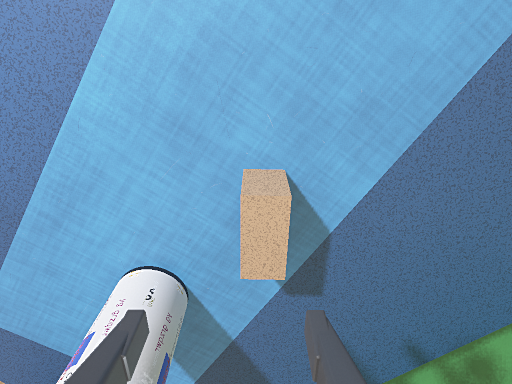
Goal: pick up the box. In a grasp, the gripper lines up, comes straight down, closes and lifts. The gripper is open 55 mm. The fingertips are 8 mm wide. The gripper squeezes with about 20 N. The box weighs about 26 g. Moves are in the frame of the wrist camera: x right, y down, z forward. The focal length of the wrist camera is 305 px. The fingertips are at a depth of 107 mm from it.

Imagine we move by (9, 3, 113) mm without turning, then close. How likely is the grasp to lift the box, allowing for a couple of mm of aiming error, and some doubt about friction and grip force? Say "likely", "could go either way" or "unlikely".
likely

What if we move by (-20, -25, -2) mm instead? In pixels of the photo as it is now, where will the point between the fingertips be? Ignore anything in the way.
(166, 251)

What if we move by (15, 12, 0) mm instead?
(269, 356)

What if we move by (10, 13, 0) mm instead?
(254, 357)

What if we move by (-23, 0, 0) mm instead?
(160, 321)
